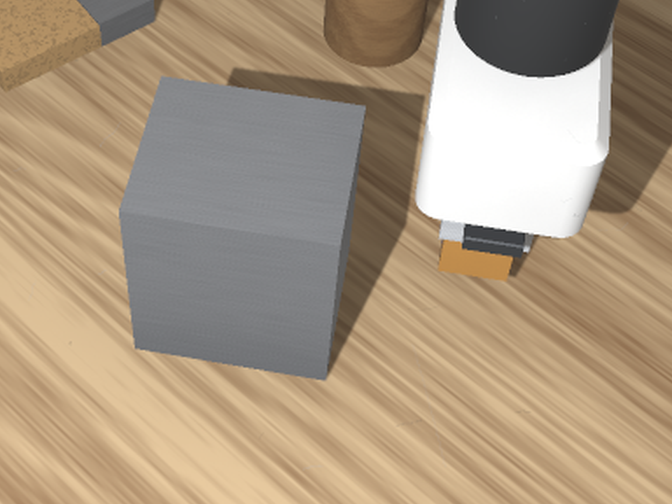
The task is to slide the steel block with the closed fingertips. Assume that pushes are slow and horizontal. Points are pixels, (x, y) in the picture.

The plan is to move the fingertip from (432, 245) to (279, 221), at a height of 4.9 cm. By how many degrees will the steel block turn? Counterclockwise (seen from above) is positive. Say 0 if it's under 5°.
0
